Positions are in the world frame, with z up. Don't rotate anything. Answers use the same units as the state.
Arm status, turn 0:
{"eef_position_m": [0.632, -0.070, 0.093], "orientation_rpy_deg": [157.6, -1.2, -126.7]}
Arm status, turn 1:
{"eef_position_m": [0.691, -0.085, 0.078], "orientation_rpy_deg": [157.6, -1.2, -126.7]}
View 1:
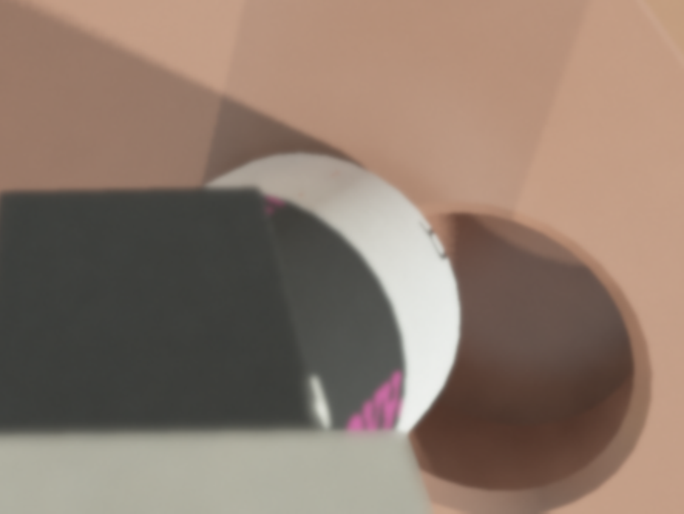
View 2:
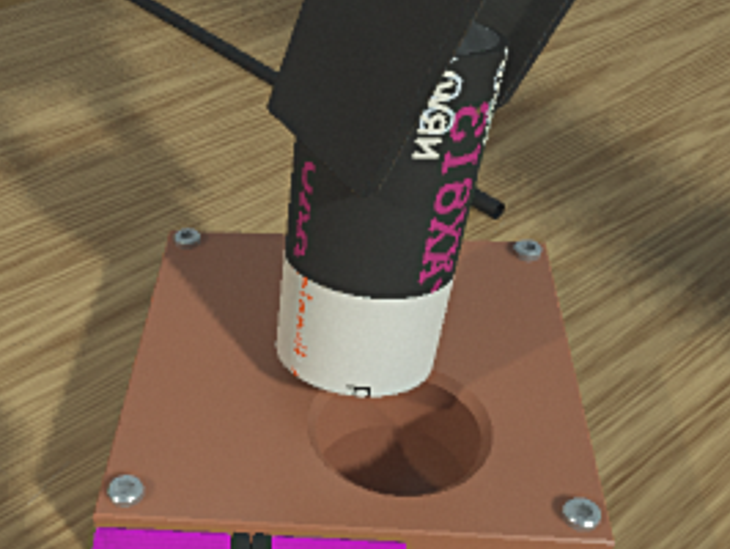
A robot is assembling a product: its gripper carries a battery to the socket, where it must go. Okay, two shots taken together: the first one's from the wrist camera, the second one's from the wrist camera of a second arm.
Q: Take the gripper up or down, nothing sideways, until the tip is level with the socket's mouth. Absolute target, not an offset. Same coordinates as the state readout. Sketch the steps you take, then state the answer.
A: Now at [0.691, -0.085, 0.078]
Move by [0.000, 0.000, -0.005]
x: 0.691 + 0.000 = 0.691
y: -0.085 + 0.000 = -0.085
z: 0.078 - 0.005 = 0.073
So: [0.691, -0.085, 0.073]
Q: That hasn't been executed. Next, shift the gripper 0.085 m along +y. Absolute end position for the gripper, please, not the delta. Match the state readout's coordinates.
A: [0.691, 0.000, 0.078]
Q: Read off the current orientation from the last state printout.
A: [157.6, -1.2, -126.7]
